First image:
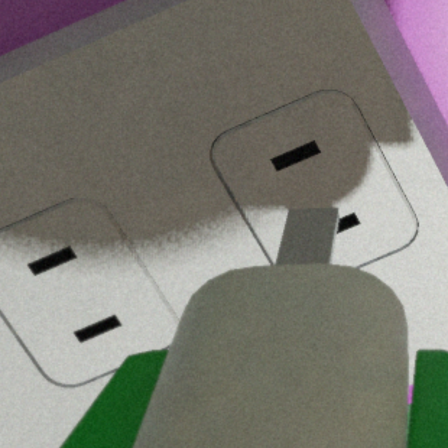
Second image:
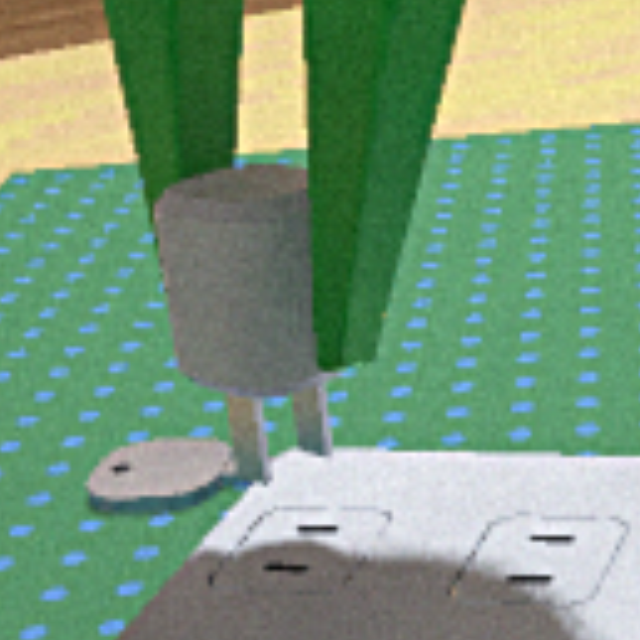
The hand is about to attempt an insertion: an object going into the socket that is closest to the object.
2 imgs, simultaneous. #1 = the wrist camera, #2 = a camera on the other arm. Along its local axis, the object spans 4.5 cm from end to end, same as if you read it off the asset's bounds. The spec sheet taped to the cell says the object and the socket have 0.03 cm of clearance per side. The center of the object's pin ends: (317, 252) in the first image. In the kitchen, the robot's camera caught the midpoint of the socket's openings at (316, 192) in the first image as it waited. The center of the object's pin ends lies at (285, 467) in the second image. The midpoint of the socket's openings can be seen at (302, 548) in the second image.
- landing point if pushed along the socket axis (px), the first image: (329, 198)
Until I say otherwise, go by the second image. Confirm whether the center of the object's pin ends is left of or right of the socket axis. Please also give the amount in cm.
0.03 cm left
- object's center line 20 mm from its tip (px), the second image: (270, 343)
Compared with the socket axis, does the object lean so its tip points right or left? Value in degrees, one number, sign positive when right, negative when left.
-2
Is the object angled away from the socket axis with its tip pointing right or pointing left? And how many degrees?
2° left
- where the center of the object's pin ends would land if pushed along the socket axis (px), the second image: (299, 542)
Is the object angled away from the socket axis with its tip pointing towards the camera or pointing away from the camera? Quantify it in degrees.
3° towards
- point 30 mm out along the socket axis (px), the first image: (279, 335)
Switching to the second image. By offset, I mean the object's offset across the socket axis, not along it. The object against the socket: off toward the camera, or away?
away
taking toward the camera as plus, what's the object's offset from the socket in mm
-2.1 mm
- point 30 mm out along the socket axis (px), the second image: (271, 370)
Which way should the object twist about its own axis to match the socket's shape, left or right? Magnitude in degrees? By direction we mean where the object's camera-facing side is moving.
24° right
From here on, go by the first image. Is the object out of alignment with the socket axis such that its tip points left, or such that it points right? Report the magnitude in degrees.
1° left
